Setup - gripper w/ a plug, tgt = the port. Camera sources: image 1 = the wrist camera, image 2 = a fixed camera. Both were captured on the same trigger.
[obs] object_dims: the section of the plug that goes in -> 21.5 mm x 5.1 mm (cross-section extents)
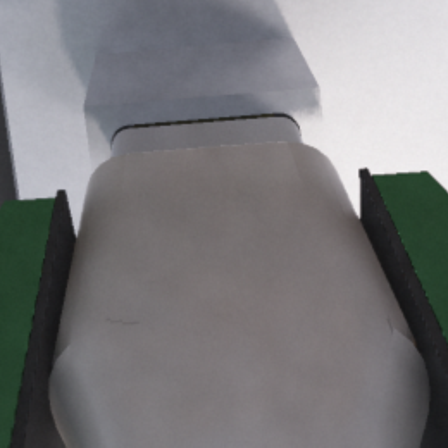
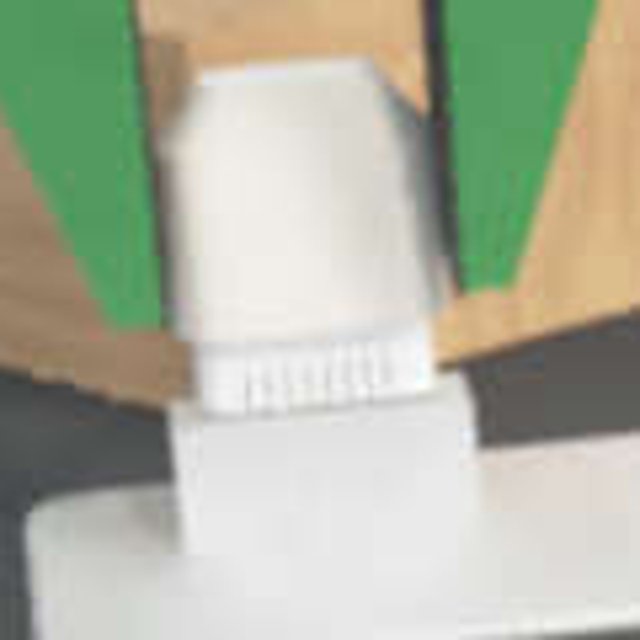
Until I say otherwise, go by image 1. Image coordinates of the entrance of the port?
(205, 142)
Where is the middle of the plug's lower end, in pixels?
(205, 142)
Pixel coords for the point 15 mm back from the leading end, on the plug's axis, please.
(219, 260)
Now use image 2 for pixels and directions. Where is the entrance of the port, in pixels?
(318, 401)
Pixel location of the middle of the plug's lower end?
(318, 399)
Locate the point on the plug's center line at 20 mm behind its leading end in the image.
(297, 188)
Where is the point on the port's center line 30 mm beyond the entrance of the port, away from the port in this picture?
(287, 83)
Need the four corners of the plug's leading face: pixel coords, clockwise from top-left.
(201, 404), (431, 380), (436, 394), (203, 419)
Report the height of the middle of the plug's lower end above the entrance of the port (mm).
0.2
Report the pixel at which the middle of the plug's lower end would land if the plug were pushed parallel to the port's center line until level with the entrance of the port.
(318, 401)
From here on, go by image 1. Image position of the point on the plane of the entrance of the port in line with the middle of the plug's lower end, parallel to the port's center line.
(205, 141)
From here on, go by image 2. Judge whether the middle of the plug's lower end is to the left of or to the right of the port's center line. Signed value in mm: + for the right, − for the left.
0.0
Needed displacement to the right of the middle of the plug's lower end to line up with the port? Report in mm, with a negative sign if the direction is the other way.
0.0
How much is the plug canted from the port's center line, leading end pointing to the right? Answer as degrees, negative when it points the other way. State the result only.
0
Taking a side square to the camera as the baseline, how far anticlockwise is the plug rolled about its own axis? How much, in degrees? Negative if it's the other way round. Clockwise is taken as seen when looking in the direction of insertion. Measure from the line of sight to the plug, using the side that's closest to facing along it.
3
